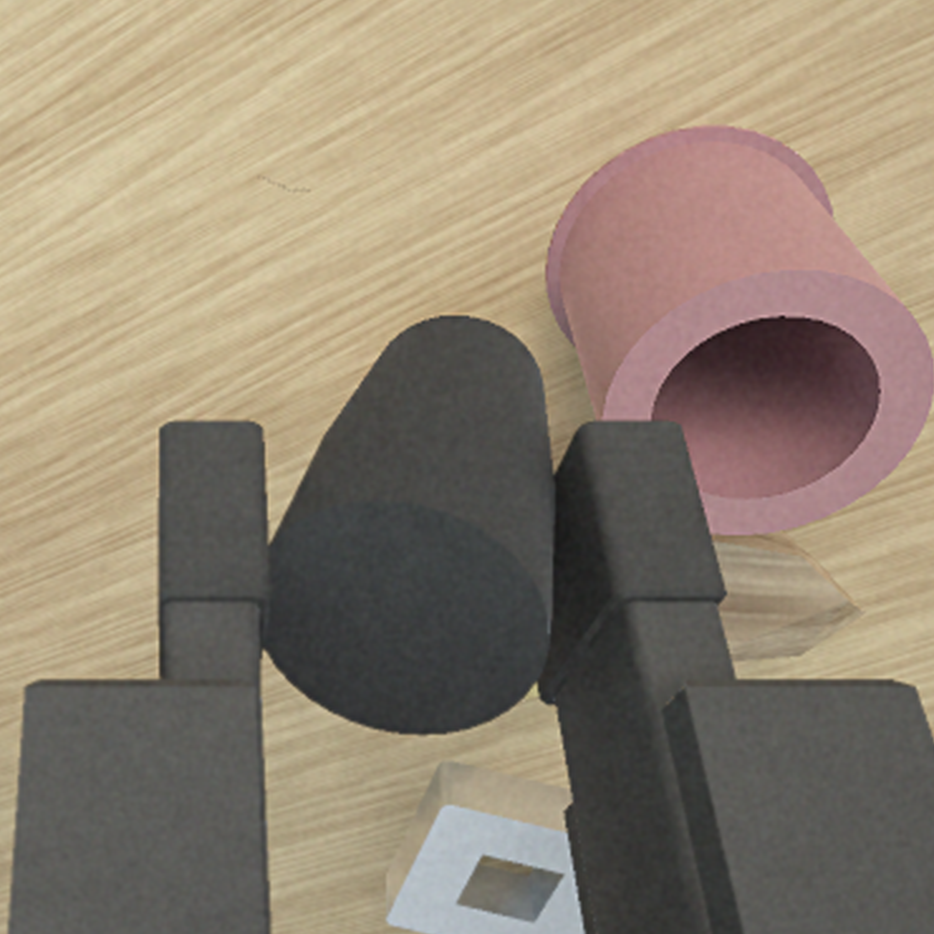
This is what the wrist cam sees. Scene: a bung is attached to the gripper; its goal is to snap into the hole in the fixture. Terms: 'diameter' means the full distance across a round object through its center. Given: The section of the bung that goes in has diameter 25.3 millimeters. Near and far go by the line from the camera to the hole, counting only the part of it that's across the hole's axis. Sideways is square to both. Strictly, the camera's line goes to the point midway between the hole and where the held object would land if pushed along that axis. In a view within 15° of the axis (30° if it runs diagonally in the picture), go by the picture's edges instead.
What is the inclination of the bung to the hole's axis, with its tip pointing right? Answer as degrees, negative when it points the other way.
9

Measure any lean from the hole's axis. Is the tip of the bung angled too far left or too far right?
Too far right

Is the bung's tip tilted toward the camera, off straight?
No.

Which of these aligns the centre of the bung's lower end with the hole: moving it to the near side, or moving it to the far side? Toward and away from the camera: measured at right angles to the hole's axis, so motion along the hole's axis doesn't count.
Far side
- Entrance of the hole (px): (762,412)
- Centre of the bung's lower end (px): (456,392)
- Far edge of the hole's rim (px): (782,494)
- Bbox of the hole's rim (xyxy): [651, 316, 880, 499]
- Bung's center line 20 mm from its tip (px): (432,480)
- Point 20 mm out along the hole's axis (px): (809,504)
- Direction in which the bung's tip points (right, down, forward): [0.31, -0.55, 0.78]

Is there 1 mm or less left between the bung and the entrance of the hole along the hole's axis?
No
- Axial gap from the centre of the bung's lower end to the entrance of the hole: 7.9 mm
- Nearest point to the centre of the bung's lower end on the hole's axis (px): (780,446)
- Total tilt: 10 deg
